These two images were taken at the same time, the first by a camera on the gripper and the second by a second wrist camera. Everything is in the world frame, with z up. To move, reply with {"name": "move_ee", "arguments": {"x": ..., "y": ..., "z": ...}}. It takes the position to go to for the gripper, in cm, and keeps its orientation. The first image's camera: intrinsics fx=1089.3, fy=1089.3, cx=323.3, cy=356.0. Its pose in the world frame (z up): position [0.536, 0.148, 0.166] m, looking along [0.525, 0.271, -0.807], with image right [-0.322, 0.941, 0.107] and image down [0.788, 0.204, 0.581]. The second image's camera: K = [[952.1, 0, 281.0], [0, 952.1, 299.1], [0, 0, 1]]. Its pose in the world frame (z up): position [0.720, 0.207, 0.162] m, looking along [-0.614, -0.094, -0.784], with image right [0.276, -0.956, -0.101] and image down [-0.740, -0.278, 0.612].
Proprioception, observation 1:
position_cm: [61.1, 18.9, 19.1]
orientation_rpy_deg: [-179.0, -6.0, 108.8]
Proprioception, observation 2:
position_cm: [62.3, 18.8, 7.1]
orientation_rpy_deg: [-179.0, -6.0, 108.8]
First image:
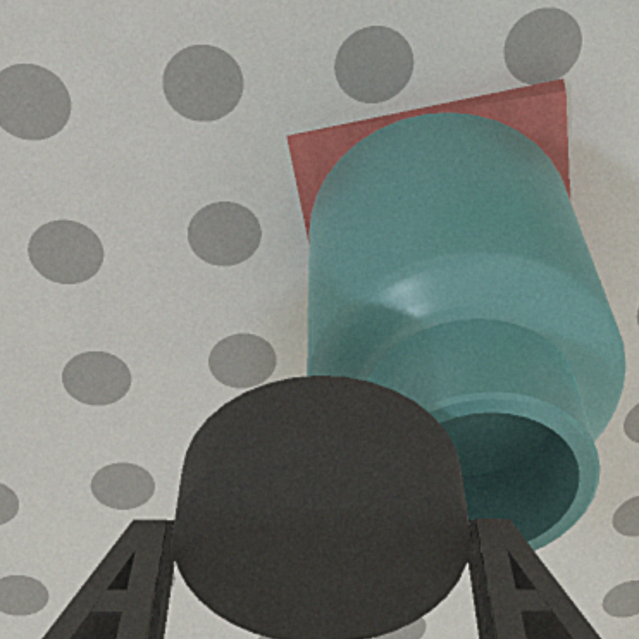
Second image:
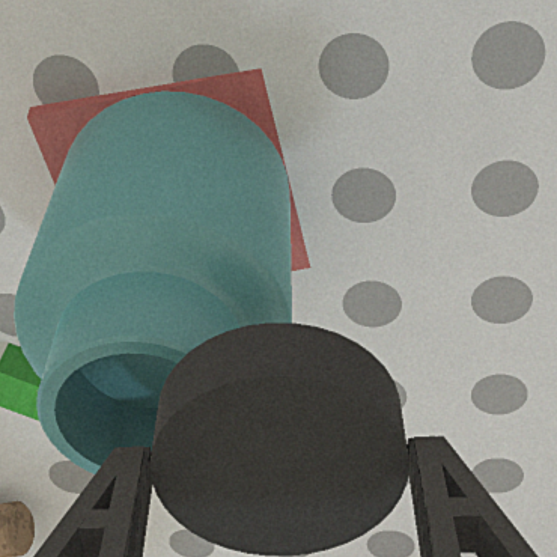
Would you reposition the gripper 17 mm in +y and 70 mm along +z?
{"name": "move_ee", "arguments": {"x": 62.3, "y": 20.5, "z": 14.1}}
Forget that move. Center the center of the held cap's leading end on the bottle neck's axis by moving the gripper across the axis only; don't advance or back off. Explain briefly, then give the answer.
Now at [62.3, 18.8, 7.1]
Move by [-0.6, 2.0, 0.2]
x: 62.3 - 0.6 = 61.7
y: 18.8 + 2.0 = 20.8
z: 7.1 + 0.2 = 7.3
So: {"name": "move_ee", "arguments": {"x": 61.7, "y": 20.8, "z": 7.3}}
